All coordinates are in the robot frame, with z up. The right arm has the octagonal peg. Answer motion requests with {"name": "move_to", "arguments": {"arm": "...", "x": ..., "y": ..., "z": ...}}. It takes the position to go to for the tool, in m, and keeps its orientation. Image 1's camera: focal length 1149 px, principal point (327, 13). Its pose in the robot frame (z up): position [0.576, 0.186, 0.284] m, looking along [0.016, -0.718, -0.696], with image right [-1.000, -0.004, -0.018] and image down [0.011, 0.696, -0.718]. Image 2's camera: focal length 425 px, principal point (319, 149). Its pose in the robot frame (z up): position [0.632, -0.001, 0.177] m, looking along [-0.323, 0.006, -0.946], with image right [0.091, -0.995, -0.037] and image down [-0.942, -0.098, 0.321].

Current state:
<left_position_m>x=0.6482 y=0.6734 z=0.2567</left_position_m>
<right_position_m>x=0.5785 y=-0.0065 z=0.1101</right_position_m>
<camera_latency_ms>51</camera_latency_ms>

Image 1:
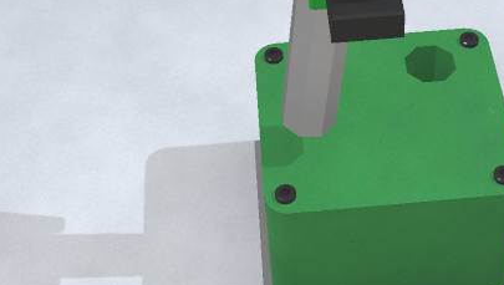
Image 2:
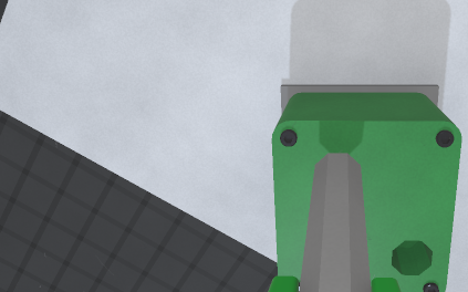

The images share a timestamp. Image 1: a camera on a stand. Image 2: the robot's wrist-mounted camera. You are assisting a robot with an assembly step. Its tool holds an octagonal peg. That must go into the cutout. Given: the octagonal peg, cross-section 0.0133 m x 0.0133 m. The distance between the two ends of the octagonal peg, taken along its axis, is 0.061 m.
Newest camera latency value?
51 ms
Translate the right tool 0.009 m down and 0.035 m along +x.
{"name": "move_to", "arguments": {"arm": "right", "x": 0.6135, "y": -0.0065, "z": 0.1011}}
